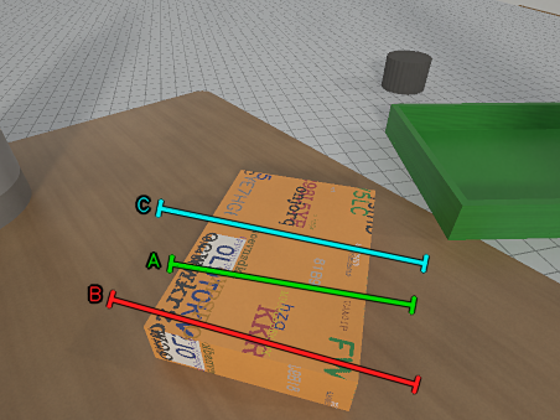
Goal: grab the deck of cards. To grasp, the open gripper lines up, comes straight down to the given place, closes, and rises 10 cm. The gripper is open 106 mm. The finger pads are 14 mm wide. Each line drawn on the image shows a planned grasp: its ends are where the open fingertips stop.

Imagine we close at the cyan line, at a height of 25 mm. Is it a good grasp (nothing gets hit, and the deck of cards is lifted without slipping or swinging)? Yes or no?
No
